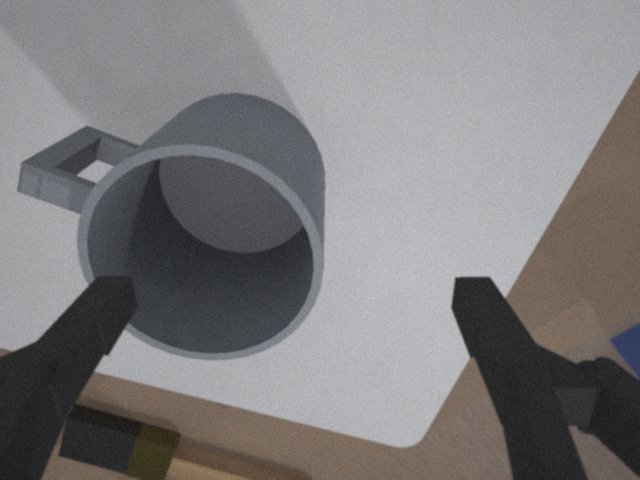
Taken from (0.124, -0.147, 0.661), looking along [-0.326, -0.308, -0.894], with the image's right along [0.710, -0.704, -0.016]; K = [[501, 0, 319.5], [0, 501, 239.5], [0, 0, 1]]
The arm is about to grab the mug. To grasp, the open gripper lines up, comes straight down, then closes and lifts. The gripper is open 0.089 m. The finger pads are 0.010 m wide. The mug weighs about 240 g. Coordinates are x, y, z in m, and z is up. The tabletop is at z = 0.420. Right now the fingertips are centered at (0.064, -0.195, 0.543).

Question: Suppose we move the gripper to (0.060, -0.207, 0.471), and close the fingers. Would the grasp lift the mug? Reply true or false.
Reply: true

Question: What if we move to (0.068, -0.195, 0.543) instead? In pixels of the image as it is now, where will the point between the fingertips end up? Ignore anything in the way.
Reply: (303, 286)

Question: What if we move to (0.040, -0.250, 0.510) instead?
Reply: (357, 371)

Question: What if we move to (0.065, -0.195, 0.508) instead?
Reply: (300, 236)

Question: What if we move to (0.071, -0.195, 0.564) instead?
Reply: (306, 324)
